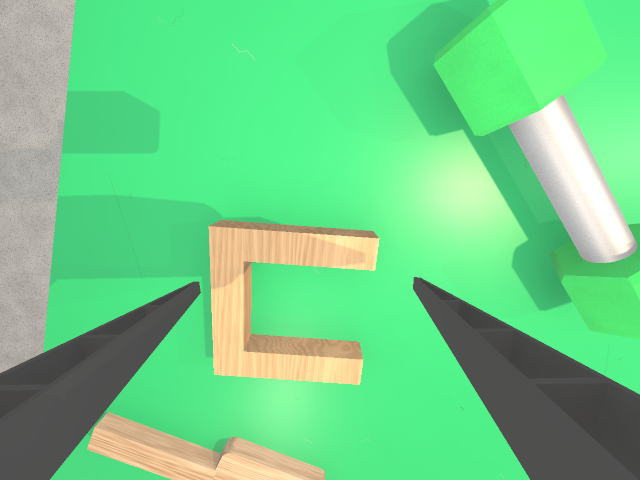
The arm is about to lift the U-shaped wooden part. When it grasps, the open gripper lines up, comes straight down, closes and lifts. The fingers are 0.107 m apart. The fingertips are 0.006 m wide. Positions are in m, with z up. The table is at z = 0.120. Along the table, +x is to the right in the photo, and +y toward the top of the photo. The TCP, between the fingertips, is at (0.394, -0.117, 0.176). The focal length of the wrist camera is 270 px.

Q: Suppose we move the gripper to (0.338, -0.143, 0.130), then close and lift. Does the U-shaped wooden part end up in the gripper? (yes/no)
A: yes

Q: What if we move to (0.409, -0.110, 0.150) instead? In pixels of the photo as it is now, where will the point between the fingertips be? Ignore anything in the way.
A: (333, 256)

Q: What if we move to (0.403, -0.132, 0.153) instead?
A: (323, 293)

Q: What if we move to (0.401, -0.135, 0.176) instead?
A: (320, 318)

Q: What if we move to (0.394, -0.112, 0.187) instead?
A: (304, 285)

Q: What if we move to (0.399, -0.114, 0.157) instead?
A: (316, 267)

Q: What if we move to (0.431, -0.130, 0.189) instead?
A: (384, 323)

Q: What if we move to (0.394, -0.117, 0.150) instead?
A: (308, 266)

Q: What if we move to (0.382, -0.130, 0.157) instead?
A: (286, 291)
